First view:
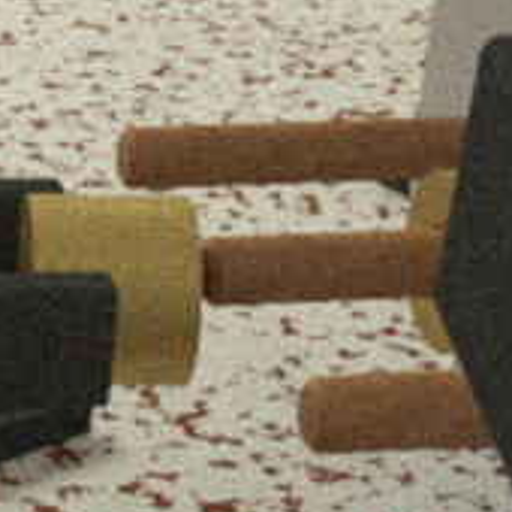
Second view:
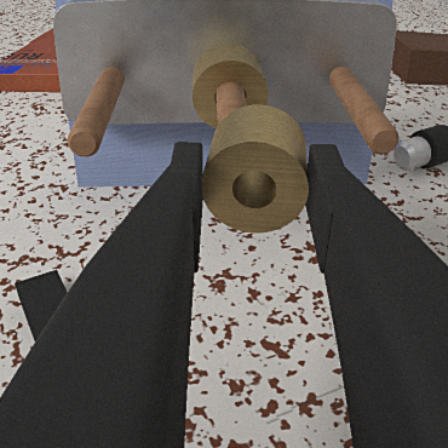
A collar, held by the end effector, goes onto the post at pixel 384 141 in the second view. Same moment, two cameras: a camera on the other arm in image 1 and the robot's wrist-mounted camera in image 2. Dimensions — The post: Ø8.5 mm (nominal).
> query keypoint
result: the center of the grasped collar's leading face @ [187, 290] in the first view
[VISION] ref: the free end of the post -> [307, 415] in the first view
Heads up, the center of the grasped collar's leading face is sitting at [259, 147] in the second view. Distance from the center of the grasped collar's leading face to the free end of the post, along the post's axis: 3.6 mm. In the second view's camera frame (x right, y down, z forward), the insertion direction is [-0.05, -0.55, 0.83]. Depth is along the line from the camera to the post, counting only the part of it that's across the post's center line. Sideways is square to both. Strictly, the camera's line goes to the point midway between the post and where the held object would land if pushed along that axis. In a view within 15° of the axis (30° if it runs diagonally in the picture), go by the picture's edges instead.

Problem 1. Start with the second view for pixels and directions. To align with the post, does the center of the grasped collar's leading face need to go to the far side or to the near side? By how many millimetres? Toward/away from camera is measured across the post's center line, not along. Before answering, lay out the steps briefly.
The second view: leading end at [259, 147], post at [384, 141]
The first view: leading end at [187, 290], post at [307, 415]
Let g be the gap along the axis, d the offset away from the second view's camera, and s the offset to the right in the second view
s ≈ -29.0 mm
In the second view it looks -15.4 mm out along the axis: 0.54 g + 0.83 d + 0.17 s = -15.4
In the first view it looks 13.0 mm out along the axis: 0.94 g - 0.33 s = 13.0
Solving: g = 3.6 mm, d = -15.0 mm
Answer: far side, 15.0 mm
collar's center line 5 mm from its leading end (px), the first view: [144, 290]
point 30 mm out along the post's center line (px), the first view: [30, 429]
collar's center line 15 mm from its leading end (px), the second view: [255, 179]
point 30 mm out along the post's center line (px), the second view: [426, 206]
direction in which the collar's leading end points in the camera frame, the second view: [0.10, -0.56, 0.82]
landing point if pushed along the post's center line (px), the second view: [257, 140]
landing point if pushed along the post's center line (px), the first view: [216, 289]
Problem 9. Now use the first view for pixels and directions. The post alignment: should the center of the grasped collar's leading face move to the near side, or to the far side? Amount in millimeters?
near side, 29.3 mm
